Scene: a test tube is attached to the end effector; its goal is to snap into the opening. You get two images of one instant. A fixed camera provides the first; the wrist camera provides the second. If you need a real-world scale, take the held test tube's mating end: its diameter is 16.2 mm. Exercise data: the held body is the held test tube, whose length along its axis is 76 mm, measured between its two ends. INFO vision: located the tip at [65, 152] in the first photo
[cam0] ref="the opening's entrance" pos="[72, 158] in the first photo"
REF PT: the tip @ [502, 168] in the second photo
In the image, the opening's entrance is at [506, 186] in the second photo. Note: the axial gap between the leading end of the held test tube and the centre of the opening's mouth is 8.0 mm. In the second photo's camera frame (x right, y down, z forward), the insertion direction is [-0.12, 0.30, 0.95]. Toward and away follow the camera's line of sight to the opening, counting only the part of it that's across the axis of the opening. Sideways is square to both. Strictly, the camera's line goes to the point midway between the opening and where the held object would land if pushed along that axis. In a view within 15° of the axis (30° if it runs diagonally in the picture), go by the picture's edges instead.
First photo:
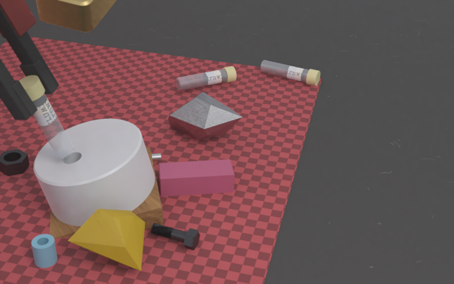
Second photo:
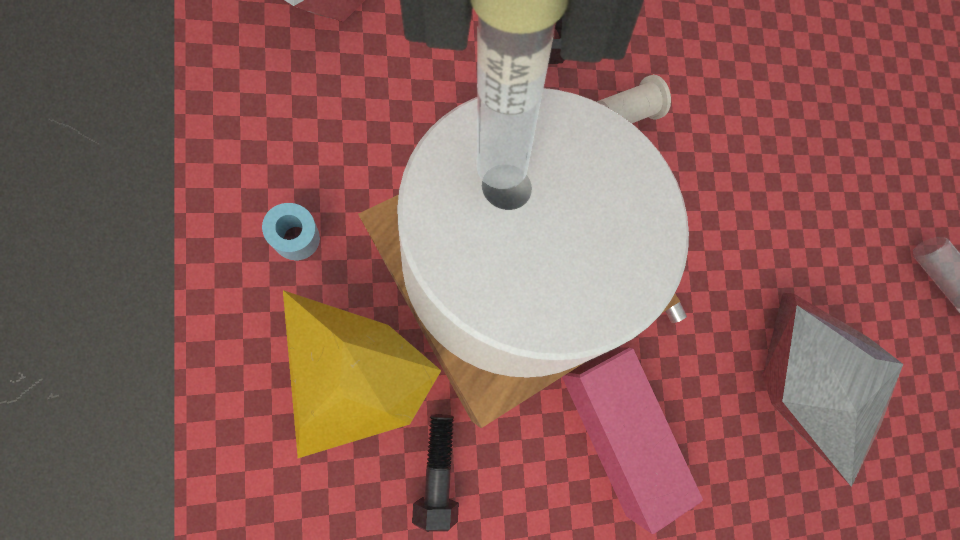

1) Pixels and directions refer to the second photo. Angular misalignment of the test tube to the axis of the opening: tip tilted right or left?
Right

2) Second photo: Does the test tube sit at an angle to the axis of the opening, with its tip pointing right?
Yes

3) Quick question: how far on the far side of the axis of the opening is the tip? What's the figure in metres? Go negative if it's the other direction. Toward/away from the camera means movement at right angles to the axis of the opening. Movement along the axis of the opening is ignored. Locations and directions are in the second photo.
0.0013

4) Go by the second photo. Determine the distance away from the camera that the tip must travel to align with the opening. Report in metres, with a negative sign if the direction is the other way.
-0.0013
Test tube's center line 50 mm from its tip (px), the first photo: [41, 108]
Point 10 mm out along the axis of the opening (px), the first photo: [68, 148]
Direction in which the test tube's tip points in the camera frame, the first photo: [0.24, 0.74, 0.62]
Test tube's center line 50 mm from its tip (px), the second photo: [513, 49]
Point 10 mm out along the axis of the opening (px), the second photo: [512, 171]
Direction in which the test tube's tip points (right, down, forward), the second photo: [-0.01, 0.32, 0.95]
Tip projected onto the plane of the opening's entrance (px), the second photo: [498, 180]
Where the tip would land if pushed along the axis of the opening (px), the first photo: [68, 159]
